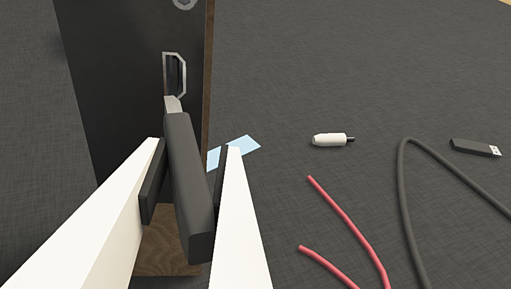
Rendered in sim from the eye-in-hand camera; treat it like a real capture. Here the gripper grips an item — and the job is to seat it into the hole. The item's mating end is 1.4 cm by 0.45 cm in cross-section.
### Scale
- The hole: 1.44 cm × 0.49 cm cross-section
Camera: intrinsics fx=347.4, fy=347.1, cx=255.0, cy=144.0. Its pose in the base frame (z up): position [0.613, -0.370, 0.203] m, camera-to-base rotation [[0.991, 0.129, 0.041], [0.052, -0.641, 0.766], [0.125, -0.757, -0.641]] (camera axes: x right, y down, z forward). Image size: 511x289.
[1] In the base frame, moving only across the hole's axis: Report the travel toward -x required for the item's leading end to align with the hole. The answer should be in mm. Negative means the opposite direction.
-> 0
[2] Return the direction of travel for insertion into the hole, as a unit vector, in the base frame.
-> [-0.13, 0.99, 0.00]
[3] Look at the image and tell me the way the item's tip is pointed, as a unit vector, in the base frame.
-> [-0.35, 0.94, 0.04]
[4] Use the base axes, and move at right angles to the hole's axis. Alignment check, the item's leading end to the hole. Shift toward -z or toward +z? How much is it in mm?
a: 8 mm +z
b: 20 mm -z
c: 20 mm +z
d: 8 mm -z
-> a
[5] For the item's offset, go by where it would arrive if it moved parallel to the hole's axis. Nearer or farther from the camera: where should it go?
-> nearer
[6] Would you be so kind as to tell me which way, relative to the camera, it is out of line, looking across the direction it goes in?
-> Away from the camera
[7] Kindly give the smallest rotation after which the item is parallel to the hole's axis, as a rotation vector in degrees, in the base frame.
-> [-2, 0, -13]
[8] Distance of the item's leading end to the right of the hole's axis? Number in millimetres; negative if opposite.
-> 1
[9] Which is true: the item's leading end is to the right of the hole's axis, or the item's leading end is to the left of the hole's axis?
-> Right
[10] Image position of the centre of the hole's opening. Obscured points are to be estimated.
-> [174, 77]
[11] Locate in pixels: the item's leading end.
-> [172, 114]
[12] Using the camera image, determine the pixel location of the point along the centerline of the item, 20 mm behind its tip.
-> [182, 161]
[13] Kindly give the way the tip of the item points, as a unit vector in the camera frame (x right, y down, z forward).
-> [-0.29, -0.67, 0.68]
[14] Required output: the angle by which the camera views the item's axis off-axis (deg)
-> 39
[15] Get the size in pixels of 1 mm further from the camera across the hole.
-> 2.9
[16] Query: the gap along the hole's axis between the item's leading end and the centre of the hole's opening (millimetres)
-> 7
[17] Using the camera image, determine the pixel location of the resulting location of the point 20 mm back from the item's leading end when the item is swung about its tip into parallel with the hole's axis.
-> [164, 159]
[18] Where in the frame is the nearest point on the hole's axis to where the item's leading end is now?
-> [172, 90]
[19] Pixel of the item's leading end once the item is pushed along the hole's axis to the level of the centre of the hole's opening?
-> [174, 100]
